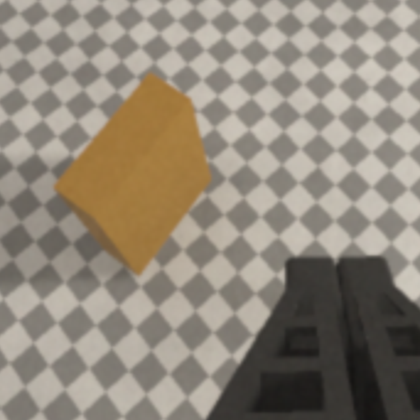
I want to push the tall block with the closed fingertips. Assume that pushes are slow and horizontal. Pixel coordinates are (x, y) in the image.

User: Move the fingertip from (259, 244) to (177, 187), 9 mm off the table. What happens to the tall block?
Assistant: It slides, and turns counterclockwise by about 15° (seen from above).
